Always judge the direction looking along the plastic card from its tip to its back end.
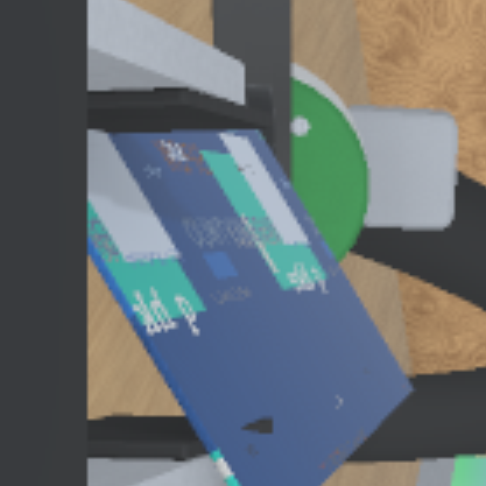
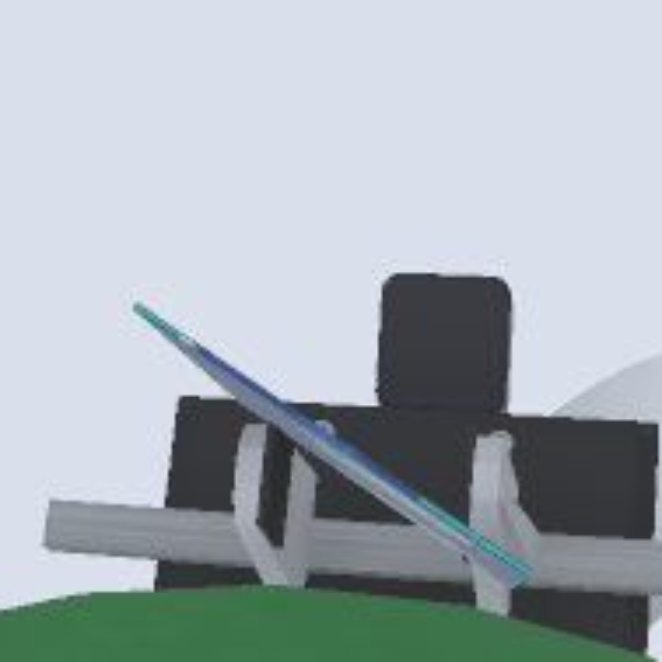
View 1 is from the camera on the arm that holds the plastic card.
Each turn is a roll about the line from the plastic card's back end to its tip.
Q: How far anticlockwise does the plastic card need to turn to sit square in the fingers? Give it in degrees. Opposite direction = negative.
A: +30
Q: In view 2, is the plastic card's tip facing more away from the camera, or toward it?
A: toward
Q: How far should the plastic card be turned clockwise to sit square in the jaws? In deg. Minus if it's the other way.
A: -30
